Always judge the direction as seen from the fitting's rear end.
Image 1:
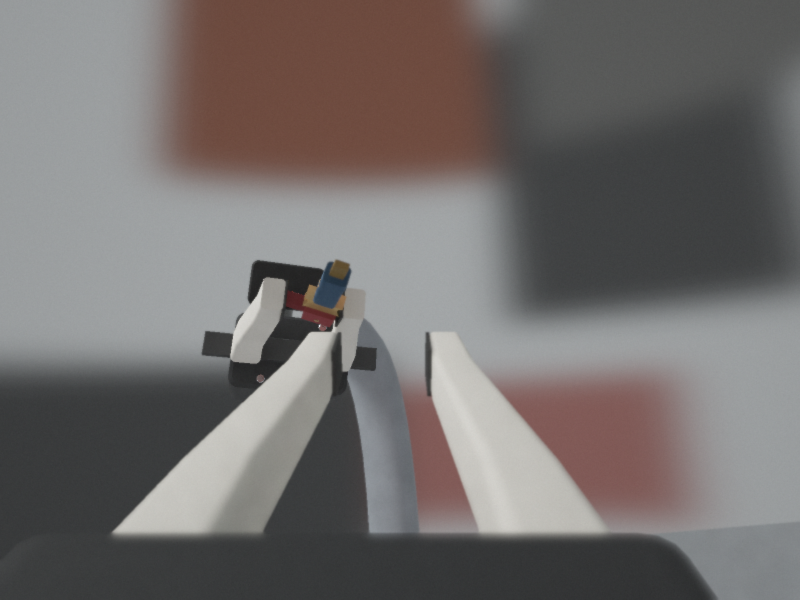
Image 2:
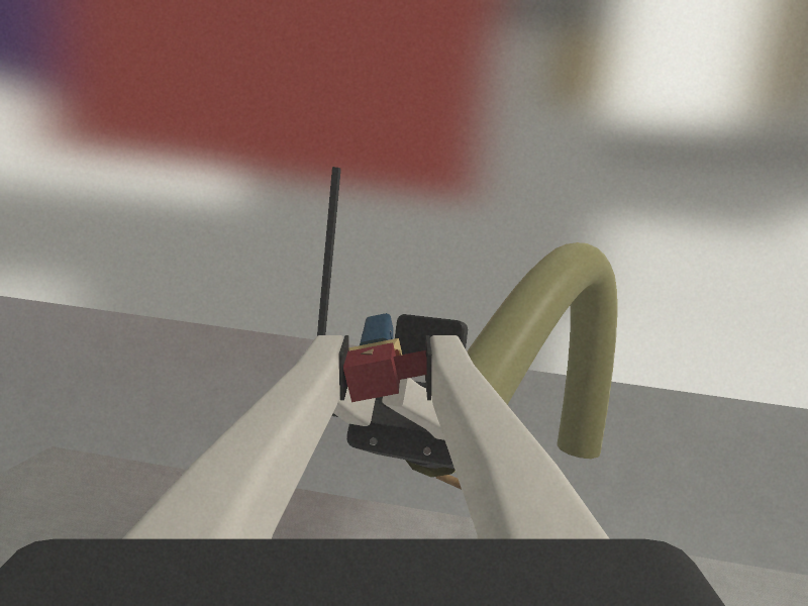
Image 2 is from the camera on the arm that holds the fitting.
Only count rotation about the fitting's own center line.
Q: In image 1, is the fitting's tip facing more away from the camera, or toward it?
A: Toward
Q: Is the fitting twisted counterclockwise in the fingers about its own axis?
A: Yes
